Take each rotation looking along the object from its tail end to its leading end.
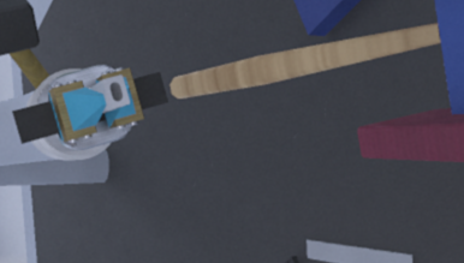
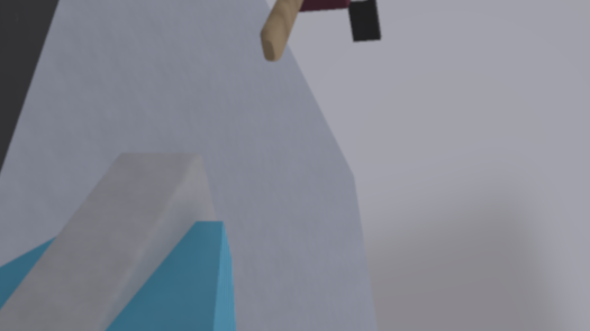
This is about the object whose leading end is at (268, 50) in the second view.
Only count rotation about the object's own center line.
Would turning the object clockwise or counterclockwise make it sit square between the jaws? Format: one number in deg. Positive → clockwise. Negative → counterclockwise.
0
